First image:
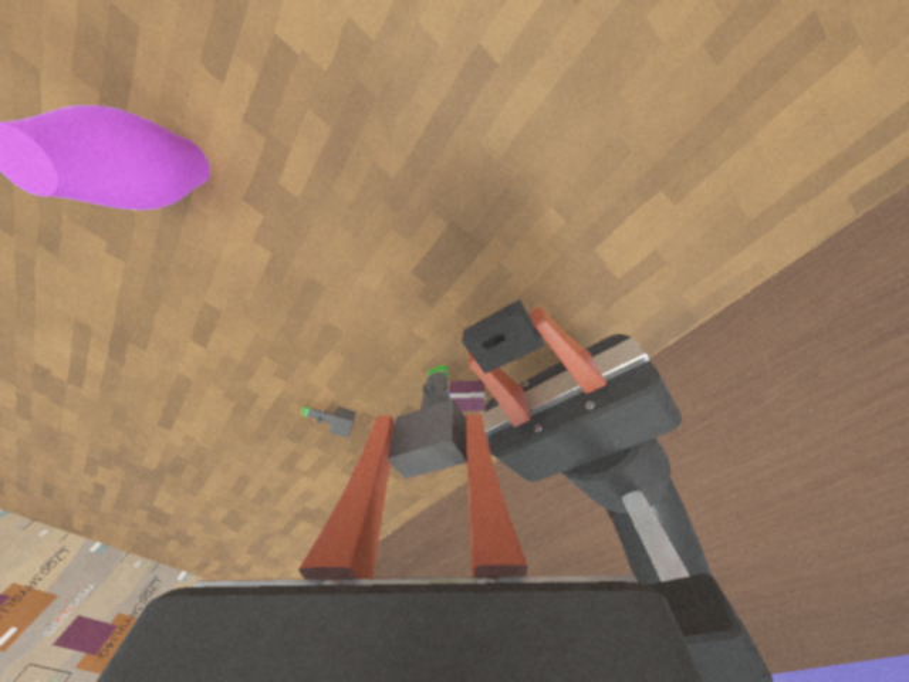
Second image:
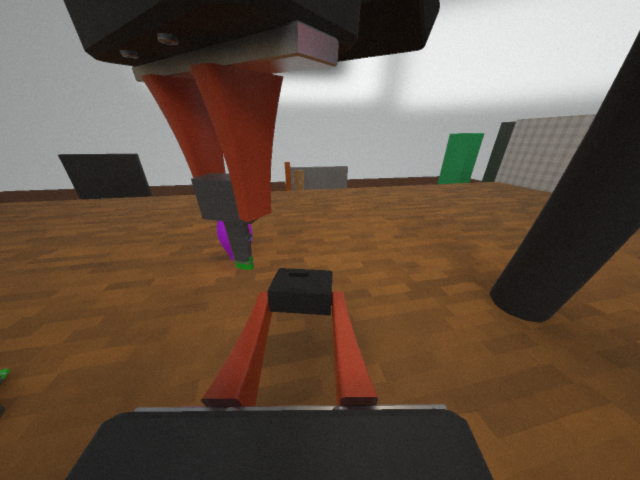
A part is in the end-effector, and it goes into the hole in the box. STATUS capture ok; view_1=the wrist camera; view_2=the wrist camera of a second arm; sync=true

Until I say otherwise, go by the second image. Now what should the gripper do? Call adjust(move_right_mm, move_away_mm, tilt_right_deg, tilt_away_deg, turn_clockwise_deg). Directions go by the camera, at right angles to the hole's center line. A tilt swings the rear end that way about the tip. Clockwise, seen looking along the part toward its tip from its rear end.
adjust(31.3, -12.4, 2, 6, -8)
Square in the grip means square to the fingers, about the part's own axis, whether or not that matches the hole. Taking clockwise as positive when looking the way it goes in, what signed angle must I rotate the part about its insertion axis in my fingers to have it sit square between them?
25°
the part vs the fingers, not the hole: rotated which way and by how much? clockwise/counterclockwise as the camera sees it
counterclockwise, 25°
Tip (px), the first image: (438, 370)
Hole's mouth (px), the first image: (493, 342)
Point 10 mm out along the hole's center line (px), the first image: (494, 351)
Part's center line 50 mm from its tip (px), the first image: (428, 449)
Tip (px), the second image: (245, 267)
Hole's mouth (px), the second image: (298, 274)
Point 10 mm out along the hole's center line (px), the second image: (298, 259)
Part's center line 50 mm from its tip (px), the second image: (228, 186)
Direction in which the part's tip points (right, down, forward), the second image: [0.00, 0.87, 0.49]
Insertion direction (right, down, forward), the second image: [-0.01, 0.92, 0.39]
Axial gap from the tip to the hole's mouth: 2.1 mm
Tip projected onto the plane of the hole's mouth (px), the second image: (245, 270)
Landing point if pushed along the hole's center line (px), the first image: (438, 367)
